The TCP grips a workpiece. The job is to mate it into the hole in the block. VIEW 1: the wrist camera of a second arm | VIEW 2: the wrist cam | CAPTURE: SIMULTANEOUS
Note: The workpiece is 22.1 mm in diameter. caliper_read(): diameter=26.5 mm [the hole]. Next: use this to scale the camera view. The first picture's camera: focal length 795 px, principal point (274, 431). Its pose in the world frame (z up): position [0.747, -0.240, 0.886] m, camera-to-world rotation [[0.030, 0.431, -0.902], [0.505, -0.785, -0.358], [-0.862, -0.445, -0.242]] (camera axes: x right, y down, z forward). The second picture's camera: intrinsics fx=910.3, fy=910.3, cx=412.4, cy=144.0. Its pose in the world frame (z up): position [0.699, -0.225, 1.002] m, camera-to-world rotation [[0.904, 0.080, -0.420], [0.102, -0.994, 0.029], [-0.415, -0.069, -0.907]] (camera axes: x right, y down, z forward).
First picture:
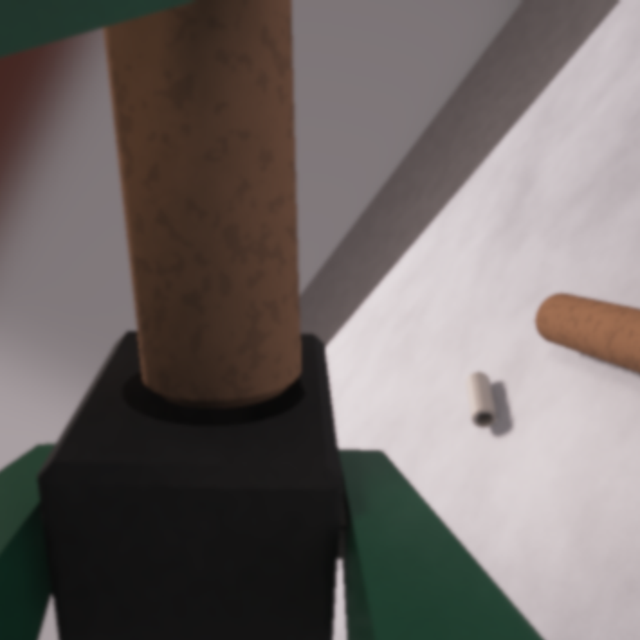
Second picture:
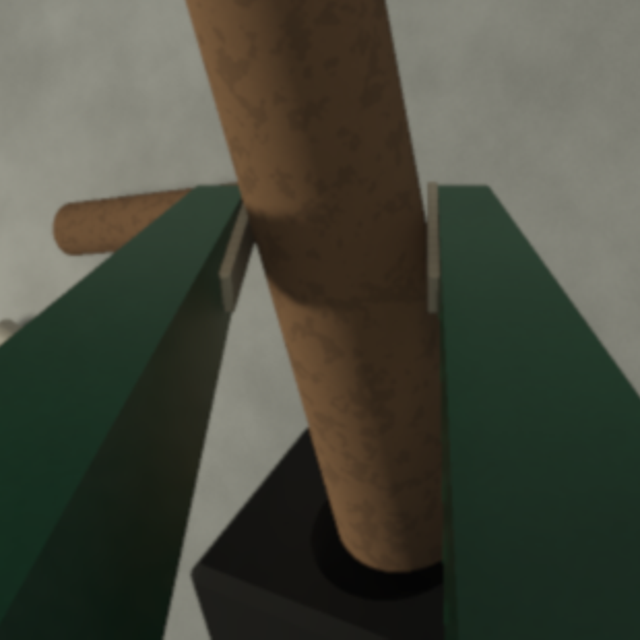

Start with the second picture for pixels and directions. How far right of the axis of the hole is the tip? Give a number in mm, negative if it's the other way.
2.7

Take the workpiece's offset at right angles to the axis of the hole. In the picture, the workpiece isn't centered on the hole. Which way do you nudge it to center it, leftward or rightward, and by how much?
Leftward, 2.7 mm

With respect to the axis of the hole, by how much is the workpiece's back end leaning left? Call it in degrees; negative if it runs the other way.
3

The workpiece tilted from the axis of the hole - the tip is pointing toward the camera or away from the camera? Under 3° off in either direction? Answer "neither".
neither
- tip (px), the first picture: (223, 383)
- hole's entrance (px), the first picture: (214, 387)
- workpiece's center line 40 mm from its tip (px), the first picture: (201, 73)
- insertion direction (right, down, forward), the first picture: [-0.01, 0.90, 0.43]
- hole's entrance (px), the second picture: (394, 526)
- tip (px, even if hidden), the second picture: (409, 516)
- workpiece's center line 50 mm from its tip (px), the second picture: (347, 254)
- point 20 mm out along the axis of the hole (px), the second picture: (377, 429)
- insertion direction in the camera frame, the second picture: [0.12, 0.90, 0.42]
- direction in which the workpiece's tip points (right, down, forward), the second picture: [0.16, 0.88, 0.45]
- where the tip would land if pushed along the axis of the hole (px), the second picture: (410, 524)
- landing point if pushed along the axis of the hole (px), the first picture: (223, 393)

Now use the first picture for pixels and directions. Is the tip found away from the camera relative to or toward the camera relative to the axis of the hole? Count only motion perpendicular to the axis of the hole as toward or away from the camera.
toward

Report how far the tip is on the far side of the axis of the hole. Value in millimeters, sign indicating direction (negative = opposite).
-2.3
